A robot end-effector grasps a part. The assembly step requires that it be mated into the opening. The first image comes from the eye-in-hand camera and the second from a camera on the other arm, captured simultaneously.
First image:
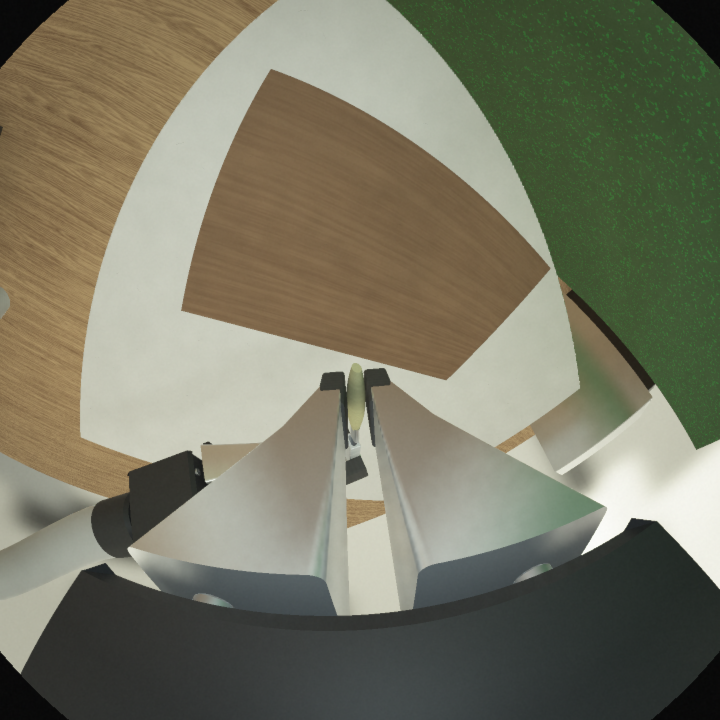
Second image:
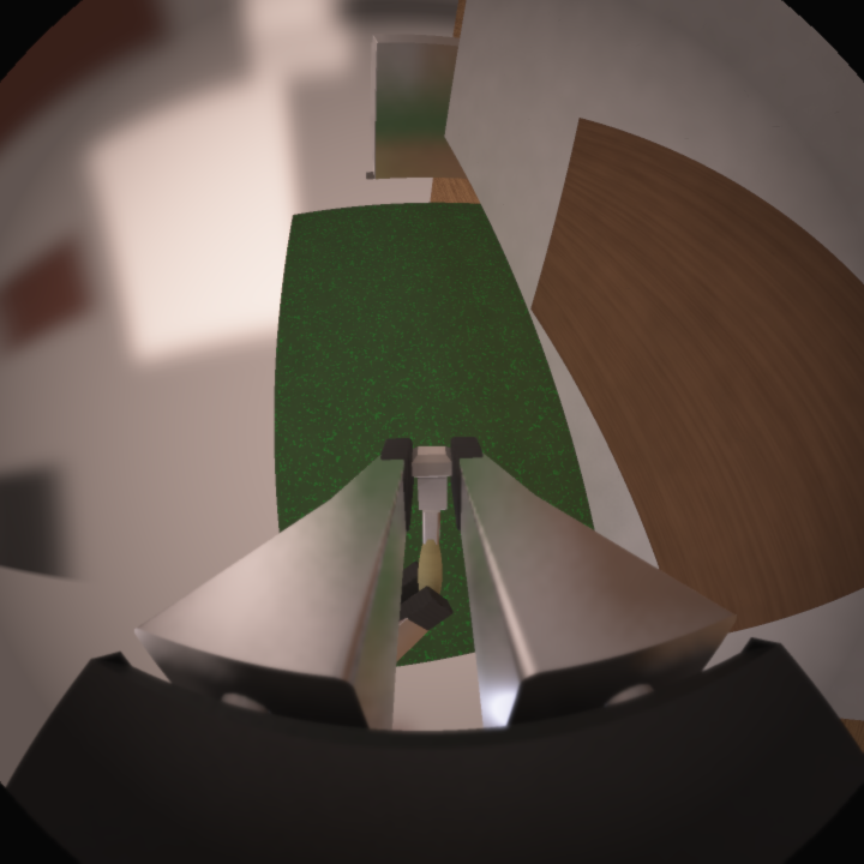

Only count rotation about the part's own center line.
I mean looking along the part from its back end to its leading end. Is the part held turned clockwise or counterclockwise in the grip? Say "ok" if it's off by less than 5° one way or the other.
counterclockwise
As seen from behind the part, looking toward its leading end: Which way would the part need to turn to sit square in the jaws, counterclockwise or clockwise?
clockwise
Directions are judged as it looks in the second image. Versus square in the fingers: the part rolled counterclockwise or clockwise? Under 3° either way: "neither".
clockwise
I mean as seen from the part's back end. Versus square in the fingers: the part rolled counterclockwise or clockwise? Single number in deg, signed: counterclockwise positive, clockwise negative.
23
